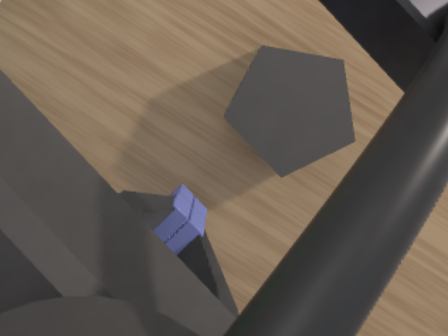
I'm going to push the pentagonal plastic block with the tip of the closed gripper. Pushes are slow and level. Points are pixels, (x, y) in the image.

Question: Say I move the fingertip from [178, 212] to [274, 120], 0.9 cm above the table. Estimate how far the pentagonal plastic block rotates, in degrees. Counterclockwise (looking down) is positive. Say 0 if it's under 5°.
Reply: 0
